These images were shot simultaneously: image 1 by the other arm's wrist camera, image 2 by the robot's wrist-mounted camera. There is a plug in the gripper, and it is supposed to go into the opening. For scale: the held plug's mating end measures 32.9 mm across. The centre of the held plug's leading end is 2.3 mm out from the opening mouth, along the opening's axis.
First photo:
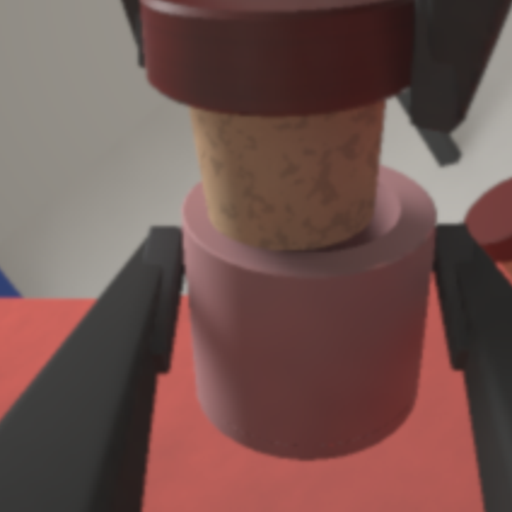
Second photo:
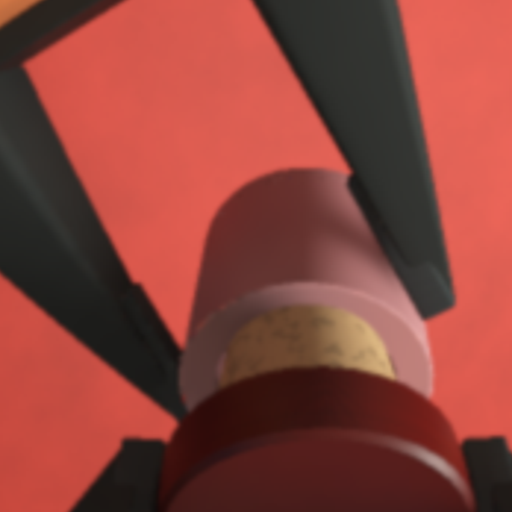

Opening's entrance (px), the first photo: (309, 204)
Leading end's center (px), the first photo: (291, 208)
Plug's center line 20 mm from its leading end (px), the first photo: (287, 101)
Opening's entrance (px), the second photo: (306, 387)
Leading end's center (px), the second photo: (305, 369)
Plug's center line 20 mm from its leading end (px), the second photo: (310, 448)
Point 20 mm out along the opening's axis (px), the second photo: (305, 465)
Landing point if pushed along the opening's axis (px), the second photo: (306, 361)
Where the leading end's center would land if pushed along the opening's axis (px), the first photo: (291, 219)

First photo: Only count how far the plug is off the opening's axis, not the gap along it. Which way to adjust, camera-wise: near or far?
Far.

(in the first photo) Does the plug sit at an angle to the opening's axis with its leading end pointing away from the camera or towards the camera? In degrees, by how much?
1.1° towards

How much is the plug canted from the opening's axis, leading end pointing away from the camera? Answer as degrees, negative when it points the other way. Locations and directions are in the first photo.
-1.1
